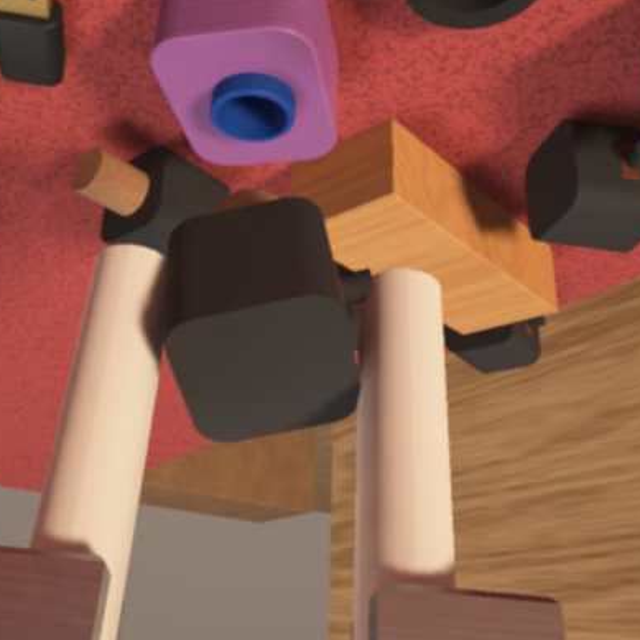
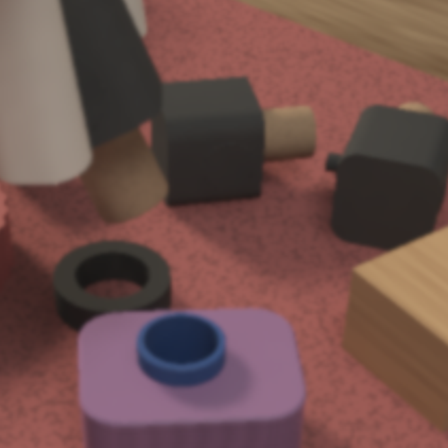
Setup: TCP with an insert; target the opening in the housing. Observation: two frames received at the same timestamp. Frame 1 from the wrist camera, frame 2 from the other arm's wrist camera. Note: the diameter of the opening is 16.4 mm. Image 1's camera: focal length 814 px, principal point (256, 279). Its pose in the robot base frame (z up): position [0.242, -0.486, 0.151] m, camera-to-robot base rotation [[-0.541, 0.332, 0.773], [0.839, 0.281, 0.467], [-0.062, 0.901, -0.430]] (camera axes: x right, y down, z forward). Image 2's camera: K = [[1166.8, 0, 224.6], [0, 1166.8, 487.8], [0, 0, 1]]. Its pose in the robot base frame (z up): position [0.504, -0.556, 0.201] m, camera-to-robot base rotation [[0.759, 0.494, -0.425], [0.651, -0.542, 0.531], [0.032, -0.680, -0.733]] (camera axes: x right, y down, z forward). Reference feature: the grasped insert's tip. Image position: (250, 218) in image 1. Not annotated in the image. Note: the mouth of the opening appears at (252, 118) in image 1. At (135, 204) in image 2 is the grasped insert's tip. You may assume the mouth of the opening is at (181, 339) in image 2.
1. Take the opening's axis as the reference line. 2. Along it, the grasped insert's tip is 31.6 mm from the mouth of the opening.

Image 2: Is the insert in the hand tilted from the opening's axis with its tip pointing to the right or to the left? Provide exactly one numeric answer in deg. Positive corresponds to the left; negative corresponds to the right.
-25.0

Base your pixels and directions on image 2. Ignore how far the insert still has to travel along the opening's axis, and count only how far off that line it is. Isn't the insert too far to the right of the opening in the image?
No

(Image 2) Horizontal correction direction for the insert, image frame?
right

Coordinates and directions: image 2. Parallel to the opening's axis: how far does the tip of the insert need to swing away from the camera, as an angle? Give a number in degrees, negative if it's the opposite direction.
12.6

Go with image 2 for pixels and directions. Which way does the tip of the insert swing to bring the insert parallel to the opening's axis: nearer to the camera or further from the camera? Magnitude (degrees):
12.6 degrees further

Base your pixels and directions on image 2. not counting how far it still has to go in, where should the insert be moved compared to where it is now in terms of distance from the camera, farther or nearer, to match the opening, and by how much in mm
nearer, 3.4 mm

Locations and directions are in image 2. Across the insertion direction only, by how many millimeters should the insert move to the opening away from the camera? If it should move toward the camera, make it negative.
-3.4 mm
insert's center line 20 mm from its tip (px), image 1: (256, 278)
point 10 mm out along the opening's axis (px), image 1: (249, 154)
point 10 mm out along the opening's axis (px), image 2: (181, 302)
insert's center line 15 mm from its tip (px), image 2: (100, 136)
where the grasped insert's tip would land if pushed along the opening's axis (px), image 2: (139, 329)
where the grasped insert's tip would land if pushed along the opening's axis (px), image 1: (259, 91)

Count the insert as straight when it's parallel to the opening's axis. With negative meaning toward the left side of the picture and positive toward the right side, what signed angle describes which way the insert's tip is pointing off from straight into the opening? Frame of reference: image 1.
-5.6°

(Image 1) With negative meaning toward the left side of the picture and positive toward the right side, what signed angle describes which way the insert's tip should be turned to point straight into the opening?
+5.6°
